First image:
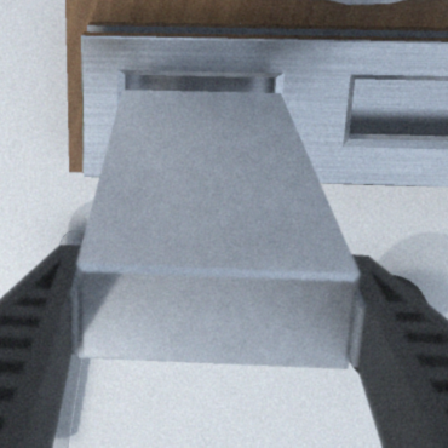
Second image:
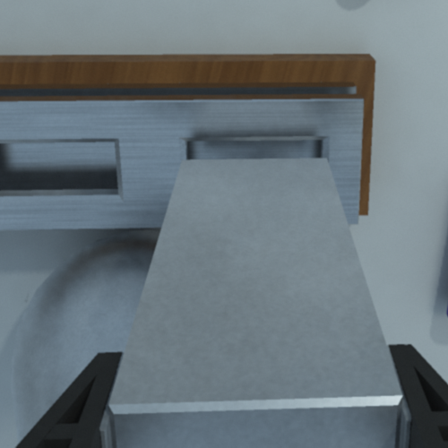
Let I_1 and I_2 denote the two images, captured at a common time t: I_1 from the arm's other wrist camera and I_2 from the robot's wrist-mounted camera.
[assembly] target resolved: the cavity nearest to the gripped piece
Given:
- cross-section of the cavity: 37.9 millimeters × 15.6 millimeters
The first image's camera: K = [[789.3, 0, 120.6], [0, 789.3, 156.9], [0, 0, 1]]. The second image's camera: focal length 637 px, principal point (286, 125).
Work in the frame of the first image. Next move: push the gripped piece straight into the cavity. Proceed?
Yes. It's lined up and straight, so slide it straight in.
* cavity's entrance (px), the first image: (199, 107)
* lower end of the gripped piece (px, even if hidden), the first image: (199, 120)
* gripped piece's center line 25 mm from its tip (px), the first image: (202, 156)
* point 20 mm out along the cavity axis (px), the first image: (200, 132)
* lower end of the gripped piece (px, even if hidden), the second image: (255, 184)
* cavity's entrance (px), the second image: (254, 169)
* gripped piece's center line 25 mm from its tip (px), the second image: (255, 227)
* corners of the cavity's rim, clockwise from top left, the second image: (184, 143), (323, 141), (322, 193), (187, 196)
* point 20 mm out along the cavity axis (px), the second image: (255, 198)
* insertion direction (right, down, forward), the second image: [-0.05, -0.30, 0.95]
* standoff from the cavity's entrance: 10.9 mm
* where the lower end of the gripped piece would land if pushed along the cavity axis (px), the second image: (255, 169)
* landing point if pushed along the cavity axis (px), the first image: (198, 107)
